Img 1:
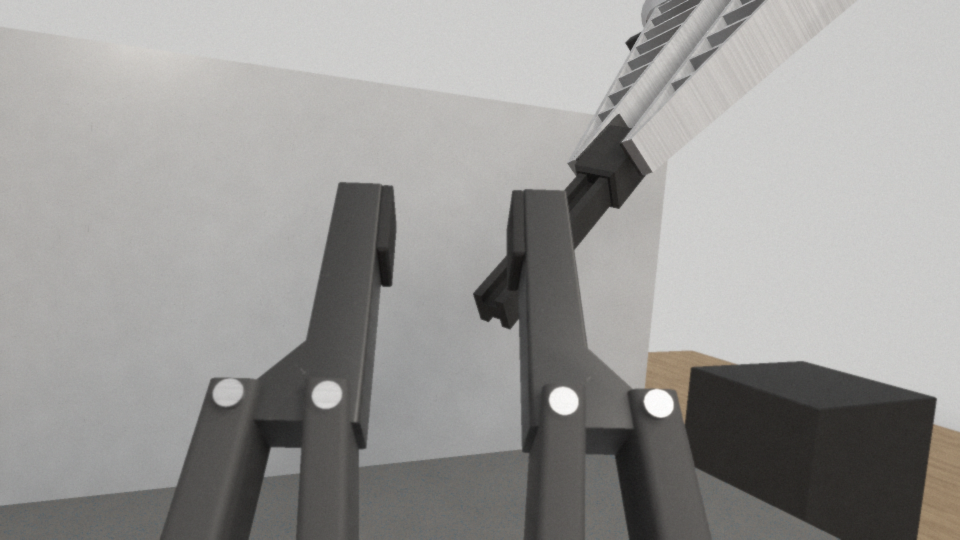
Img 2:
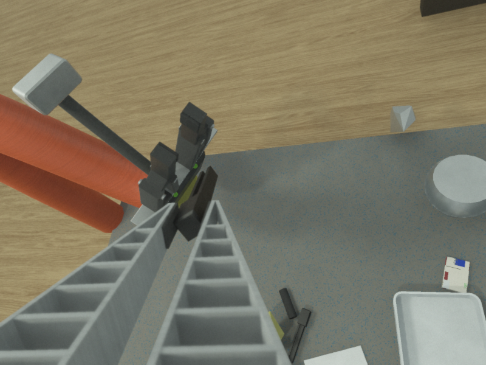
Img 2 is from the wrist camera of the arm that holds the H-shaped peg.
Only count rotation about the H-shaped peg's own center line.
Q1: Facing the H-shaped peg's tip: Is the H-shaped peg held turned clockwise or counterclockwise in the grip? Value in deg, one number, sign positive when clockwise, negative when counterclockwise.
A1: 29
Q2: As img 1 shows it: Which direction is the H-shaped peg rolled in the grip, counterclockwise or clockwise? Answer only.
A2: Clockwise
